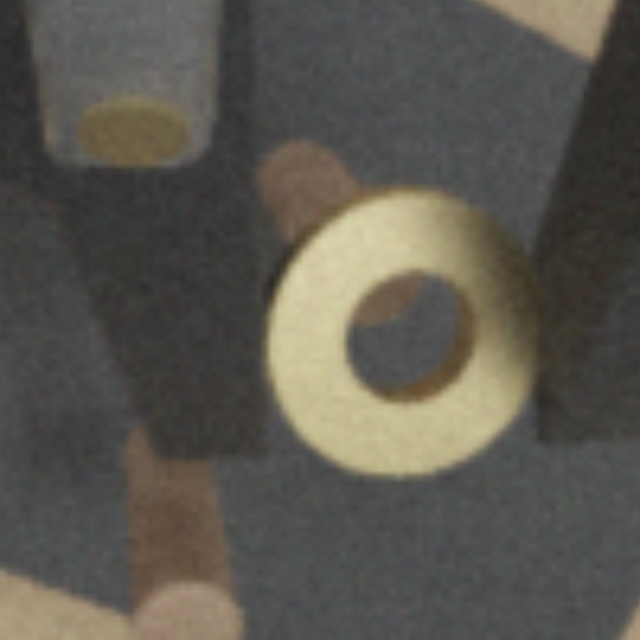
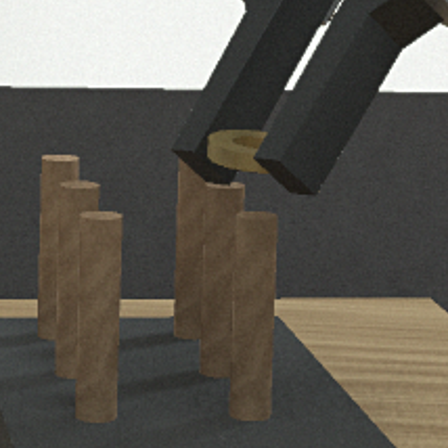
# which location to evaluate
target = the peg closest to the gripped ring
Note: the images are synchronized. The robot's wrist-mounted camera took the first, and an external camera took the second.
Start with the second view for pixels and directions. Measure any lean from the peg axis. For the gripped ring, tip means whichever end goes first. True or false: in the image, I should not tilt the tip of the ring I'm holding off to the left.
True
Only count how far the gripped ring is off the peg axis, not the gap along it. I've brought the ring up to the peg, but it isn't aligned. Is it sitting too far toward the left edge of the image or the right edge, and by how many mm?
The left edge, 1.2 mm
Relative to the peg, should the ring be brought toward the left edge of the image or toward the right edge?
It should be brought toward the right edge.
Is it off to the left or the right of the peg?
left
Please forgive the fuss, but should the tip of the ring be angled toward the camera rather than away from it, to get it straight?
Yes
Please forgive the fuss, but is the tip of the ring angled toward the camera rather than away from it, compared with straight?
No
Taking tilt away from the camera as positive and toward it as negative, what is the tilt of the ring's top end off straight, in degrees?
-5°
